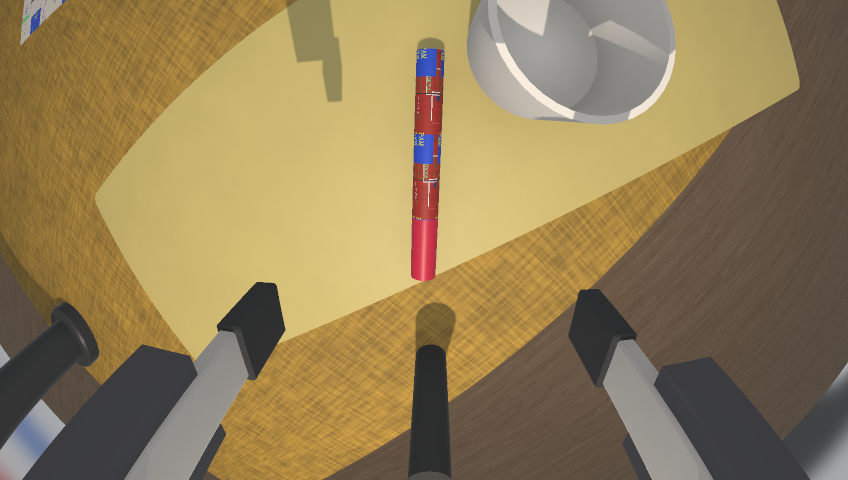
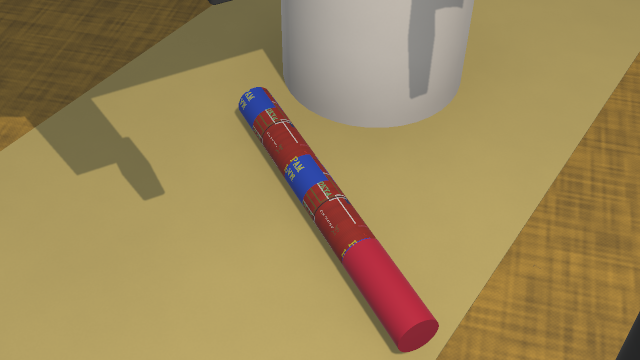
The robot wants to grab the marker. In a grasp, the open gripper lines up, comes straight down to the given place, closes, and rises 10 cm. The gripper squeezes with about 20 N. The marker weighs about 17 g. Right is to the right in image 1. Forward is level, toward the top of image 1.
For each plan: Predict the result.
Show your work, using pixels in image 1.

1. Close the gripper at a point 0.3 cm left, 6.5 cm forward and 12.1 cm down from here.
Open fingertips: (350, 99) and (500, 101)
Their height above the table: 0.8 cm
Way in: a finger hits the mug at (553, 100).
Answer: A finger hits the mug on the way in.
